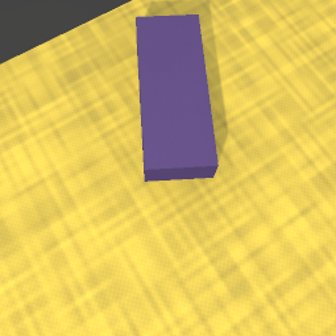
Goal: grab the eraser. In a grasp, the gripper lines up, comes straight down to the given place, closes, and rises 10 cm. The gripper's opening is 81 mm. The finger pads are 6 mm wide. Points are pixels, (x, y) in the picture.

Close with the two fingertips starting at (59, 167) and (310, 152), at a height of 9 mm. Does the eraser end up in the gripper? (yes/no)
yes
